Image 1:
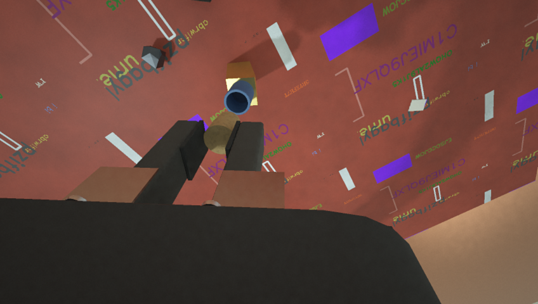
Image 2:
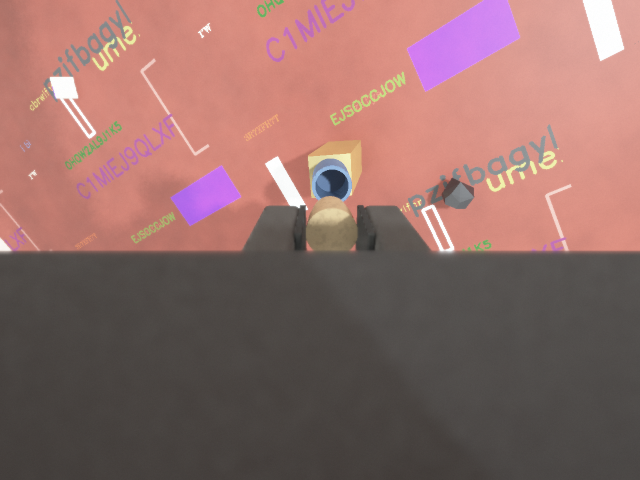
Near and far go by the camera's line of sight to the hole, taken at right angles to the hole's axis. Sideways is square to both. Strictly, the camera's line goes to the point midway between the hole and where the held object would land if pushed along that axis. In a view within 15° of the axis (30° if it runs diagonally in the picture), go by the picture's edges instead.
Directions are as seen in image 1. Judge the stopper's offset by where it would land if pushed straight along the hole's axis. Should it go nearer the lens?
No
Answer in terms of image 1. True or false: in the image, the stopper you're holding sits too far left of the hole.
False
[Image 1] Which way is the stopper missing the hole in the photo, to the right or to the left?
It's missing it to the right.
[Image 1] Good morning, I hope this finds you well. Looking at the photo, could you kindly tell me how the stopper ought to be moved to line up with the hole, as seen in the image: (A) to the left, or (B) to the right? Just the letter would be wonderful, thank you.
A
